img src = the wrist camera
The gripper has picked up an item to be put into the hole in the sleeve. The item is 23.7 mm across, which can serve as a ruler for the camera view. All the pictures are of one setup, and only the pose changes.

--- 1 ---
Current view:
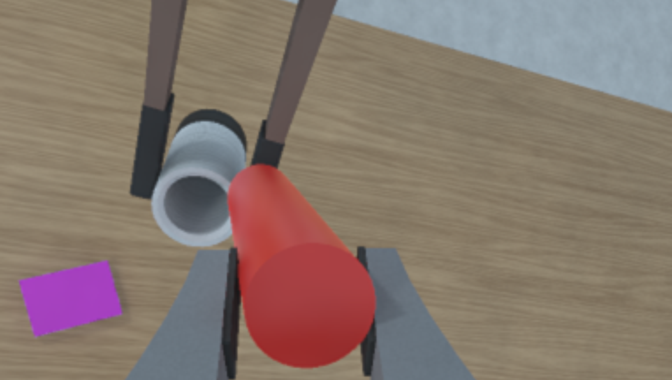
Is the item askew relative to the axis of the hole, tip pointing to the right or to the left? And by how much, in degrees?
3° left
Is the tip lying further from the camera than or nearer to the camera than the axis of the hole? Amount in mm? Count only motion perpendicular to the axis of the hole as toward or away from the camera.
11.4 mm nearer

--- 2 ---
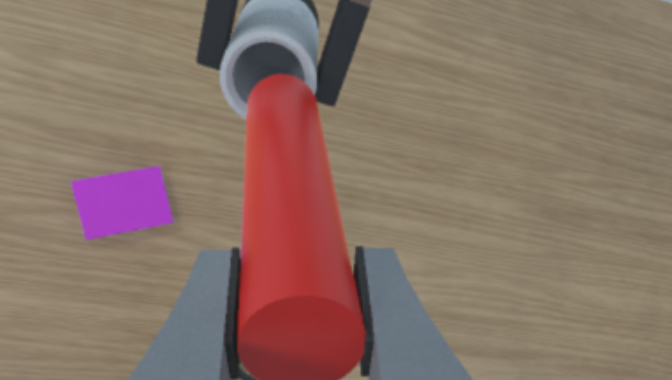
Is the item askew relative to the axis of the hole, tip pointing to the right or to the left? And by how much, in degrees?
5° left
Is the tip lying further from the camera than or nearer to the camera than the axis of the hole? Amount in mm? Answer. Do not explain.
6.1 mm further

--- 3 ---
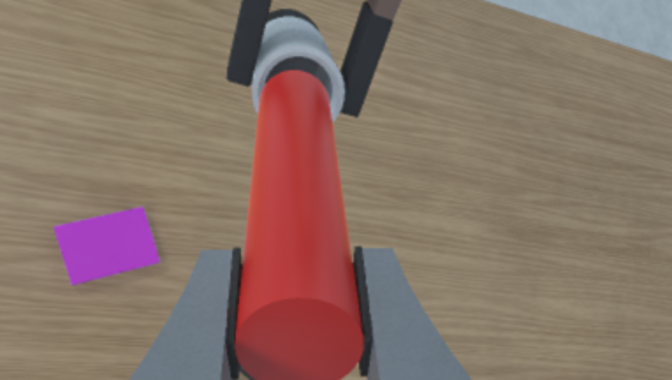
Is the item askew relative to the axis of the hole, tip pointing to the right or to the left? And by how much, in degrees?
5° right

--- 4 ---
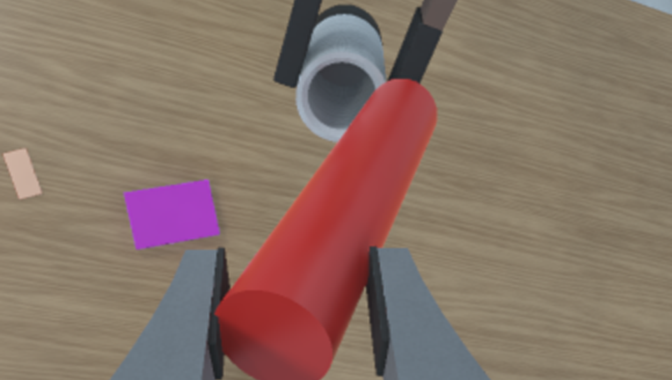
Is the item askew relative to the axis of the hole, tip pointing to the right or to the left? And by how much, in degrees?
15° right

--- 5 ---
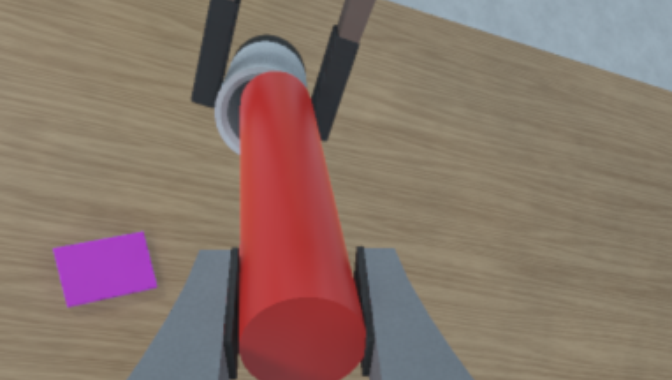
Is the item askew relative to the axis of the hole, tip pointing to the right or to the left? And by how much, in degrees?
4° left
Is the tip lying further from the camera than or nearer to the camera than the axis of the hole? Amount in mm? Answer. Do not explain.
5.1 mm nearer

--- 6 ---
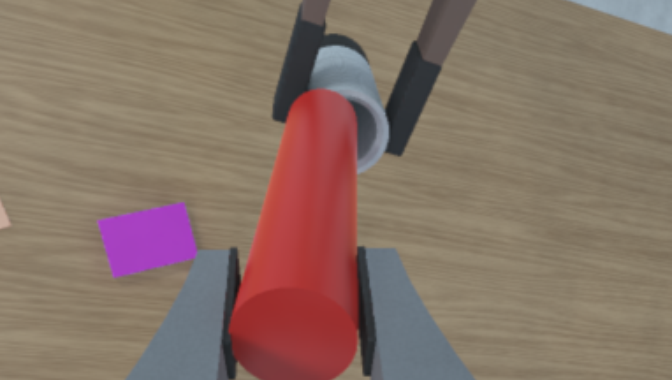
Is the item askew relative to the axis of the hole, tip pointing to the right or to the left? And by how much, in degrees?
4° right
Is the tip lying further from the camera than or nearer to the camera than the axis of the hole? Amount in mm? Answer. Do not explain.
6.6 mm nearer
